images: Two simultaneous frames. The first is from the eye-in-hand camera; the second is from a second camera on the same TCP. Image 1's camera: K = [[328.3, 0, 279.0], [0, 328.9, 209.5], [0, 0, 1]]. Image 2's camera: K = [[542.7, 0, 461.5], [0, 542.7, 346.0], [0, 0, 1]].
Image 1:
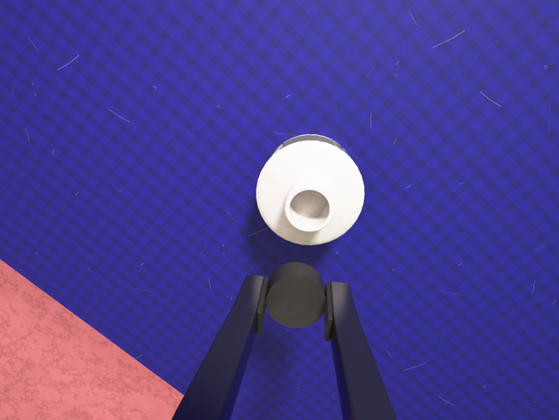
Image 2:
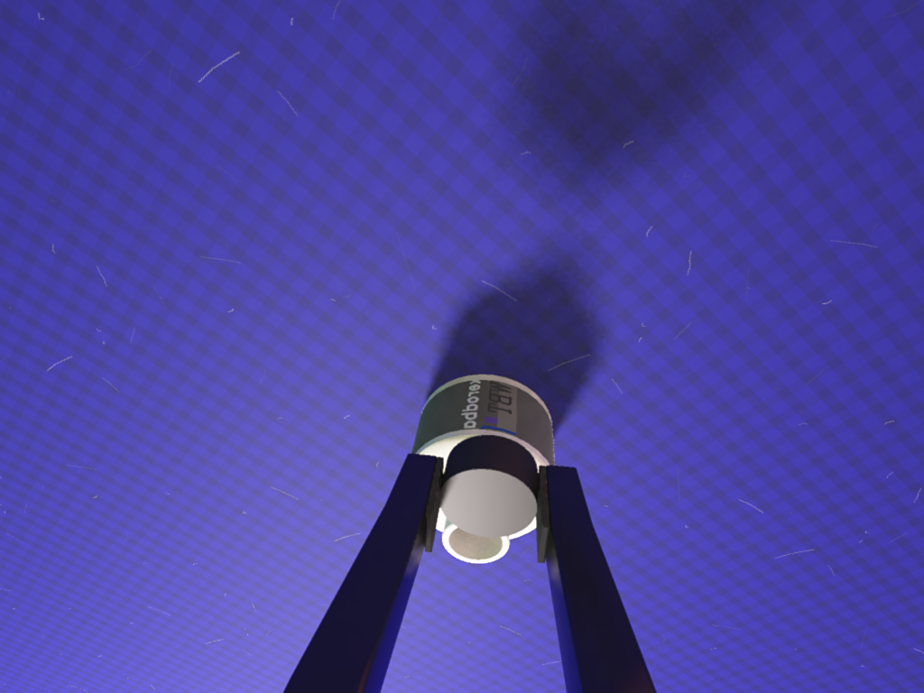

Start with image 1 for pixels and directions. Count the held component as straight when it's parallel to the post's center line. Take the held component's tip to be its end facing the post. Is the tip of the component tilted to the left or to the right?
The tip is tilted to the left.
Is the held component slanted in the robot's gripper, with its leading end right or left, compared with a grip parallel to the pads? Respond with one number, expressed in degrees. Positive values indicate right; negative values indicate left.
-2
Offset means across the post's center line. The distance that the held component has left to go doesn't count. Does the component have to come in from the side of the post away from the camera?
Yes
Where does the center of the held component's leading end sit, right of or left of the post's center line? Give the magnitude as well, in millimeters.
4.8 mm left
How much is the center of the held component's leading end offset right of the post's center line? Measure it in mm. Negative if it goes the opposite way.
-4.8
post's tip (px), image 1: [309, 209]
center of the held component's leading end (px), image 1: [296, 286]
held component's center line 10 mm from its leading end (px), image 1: [296, 297]
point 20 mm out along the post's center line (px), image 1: [309, 223]
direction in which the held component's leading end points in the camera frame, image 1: [0.05, -0.31, 0.95]
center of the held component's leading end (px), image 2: [491, 468]
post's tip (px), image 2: [475, 542]
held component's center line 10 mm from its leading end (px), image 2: [488, 493]
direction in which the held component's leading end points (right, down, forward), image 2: [0.13, -0.53, 0.83]
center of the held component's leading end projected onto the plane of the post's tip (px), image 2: [492, 460]
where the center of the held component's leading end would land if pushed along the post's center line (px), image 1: [296, 282]
